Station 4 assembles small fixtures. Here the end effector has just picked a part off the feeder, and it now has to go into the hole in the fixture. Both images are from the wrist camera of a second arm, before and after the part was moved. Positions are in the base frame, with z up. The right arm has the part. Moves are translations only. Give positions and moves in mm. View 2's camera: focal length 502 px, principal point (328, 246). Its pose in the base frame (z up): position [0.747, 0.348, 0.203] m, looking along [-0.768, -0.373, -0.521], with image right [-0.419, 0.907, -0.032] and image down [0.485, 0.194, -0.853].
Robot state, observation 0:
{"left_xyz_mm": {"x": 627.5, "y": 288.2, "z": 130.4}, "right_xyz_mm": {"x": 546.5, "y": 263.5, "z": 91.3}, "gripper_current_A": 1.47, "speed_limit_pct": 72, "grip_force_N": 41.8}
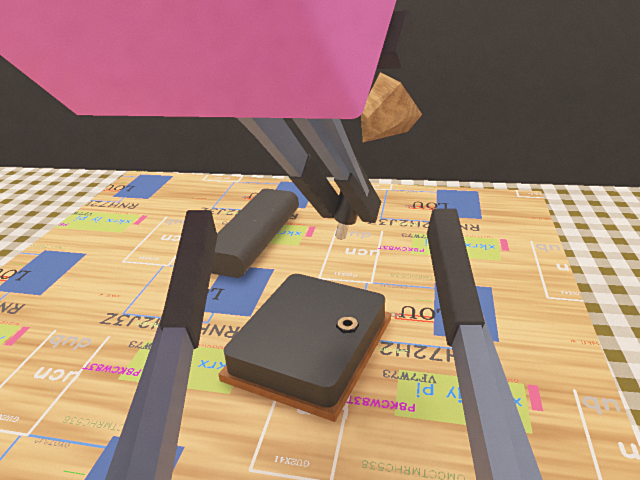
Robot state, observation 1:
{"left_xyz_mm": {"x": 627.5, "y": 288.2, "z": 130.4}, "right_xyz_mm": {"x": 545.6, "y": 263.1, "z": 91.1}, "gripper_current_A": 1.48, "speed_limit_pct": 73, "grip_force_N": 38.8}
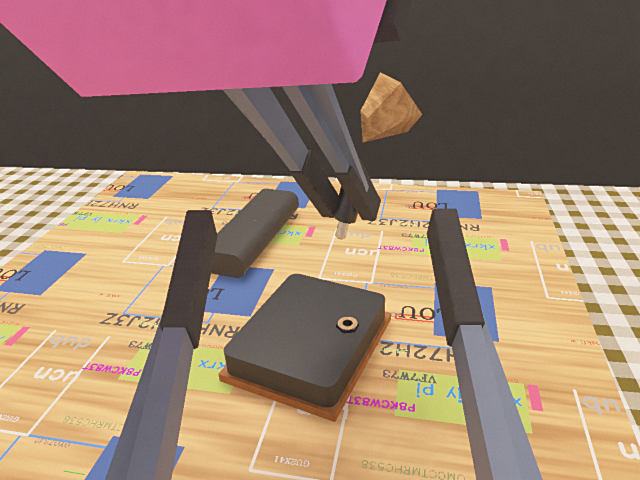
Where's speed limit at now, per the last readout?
73%
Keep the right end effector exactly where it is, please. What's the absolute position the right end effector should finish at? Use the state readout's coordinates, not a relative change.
{"x": 545.6, "y": 263.1, "z": 91.1}
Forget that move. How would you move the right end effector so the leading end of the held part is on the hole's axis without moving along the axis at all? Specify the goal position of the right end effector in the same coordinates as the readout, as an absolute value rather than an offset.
{"x": 545.8, "y": 266.6, "z": 91.1}
